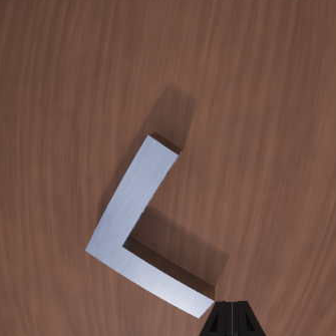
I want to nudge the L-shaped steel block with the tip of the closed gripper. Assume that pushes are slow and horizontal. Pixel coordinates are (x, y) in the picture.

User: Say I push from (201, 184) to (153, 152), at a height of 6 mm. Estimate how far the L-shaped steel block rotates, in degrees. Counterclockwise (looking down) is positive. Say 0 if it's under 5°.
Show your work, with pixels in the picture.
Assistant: In the picture, it goes mostly left.
The center of mass is at (144, 238).
The push's line passes above the center of mass.
Pushing left, above the center of mass, turns it counterclockwise.
Answer: 18
